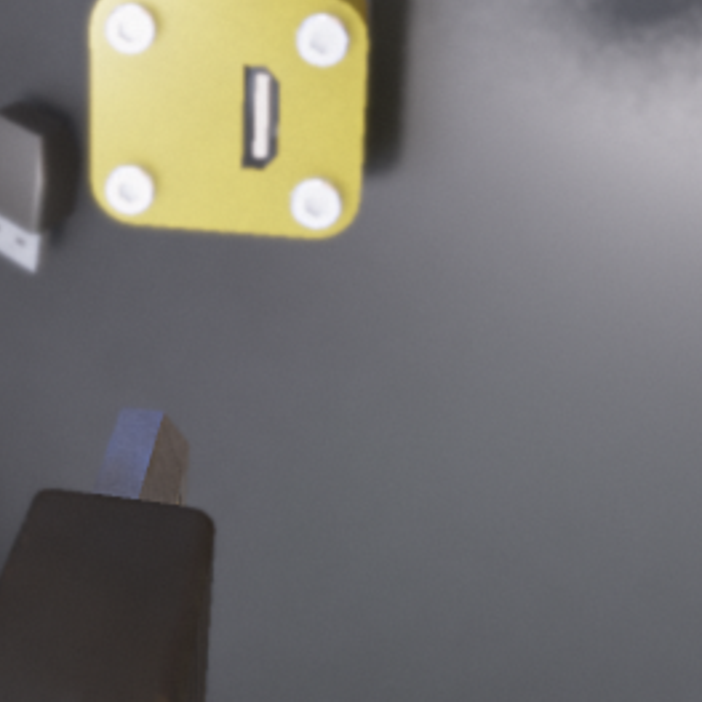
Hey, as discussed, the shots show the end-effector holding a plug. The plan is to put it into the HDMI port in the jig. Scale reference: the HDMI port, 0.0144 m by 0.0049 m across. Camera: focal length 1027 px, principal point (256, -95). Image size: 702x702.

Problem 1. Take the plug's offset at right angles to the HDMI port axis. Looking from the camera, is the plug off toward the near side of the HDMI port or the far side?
Near side

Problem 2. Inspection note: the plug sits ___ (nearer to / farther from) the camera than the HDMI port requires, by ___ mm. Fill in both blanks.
Nearer to, 1.3 mm

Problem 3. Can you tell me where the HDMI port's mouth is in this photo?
(260, 118)

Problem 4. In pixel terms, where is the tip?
(153, 503)

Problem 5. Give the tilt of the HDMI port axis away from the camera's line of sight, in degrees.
23°

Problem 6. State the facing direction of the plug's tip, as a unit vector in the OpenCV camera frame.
[0.11, -0.19, 0.98]

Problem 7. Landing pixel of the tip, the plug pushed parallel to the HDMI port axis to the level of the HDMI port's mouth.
(261, 108)
